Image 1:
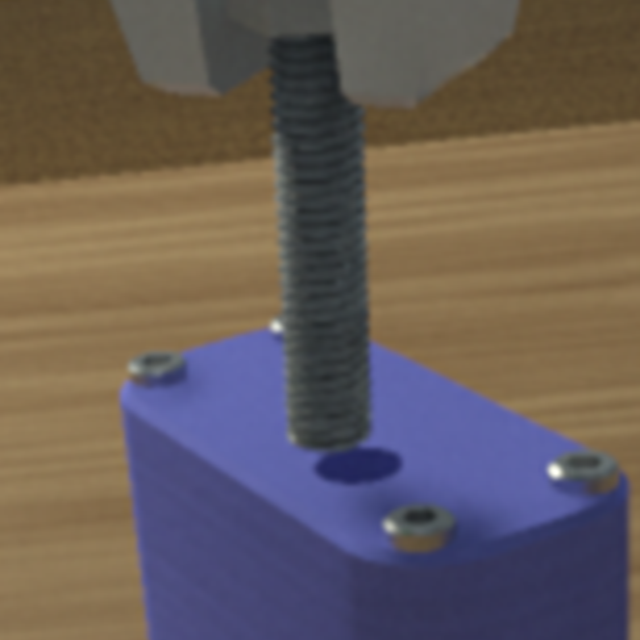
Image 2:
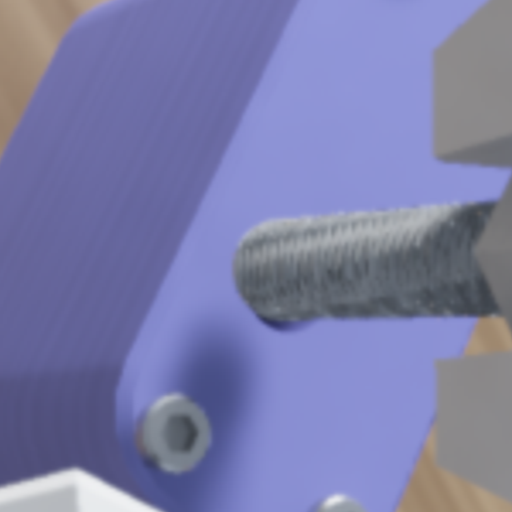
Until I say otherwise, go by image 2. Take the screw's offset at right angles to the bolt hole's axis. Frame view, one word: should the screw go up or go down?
down
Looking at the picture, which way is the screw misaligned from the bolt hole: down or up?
Up
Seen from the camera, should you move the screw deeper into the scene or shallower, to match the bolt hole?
Deeper
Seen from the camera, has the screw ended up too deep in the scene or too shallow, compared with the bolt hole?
Too shallow
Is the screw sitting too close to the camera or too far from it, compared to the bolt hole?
Too close
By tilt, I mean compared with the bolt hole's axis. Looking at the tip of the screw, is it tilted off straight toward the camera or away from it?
Away
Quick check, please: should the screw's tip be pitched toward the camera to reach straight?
Yes
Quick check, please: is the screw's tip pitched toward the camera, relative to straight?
No
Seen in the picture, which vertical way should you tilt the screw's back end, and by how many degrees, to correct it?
Up, 3.0°
